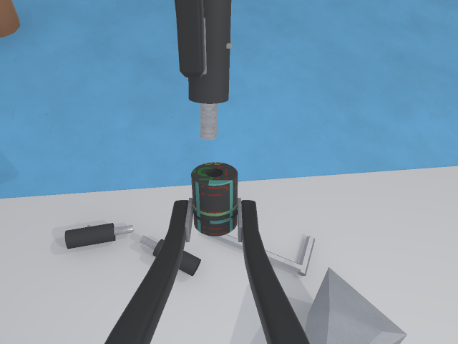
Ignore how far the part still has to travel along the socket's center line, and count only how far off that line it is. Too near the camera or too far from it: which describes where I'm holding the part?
Too far from it.
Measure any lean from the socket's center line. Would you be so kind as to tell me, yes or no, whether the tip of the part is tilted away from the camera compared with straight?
No
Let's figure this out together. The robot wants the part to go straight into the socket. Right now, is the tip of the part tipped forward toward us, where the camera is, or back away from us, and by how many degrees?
Forward toward us, 4 degrees.
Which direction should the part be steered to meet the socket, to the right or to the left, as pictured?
It should be steered to the right.
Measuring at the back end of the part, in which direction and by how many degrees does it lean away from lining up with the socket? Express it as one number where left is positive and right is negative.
-2°
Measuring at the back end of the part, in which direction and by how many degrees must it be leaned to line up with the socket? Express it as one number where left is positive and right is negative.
+2°
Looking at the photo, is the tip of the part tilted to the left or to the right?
To the left.
